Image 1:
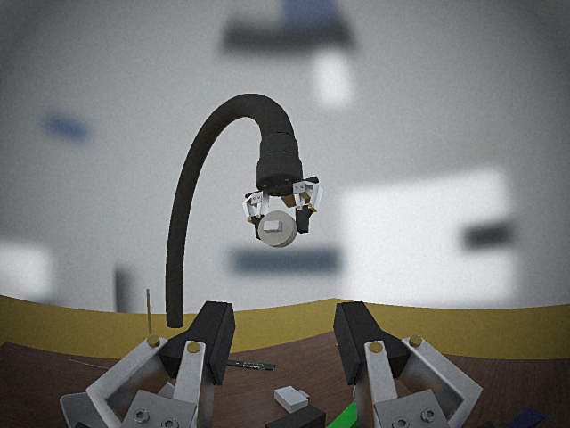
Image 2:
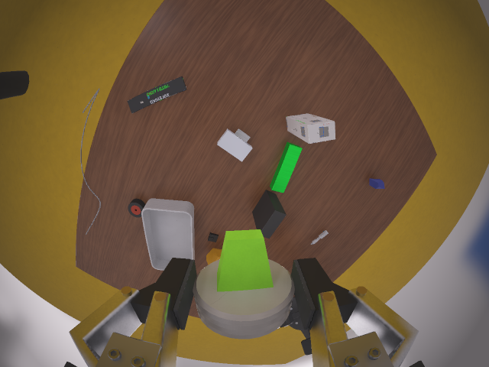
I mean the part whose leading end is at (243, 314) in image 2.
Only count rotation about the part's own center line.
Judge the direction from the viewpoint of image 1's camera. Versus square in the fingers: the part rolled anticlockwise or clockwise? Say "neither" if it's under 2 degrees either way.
clockwise
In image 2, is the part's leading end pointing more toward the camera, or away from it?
away
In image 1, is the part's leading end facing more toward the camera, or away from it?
toward
